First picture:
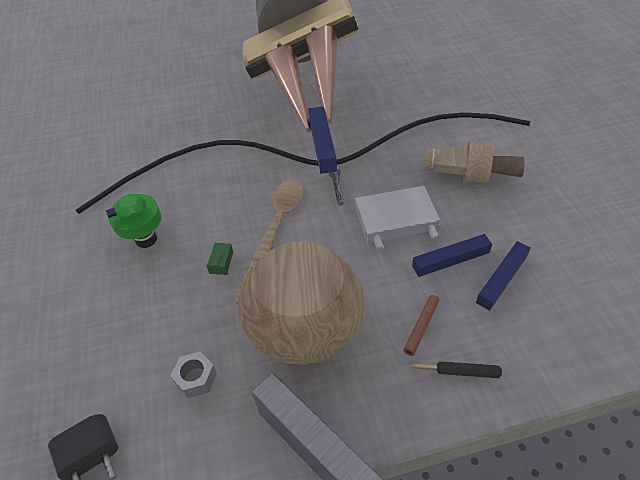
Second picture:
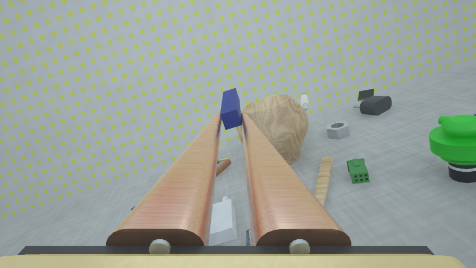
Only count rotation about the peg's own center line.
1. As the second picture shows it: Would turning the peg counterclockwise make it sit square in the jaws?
no
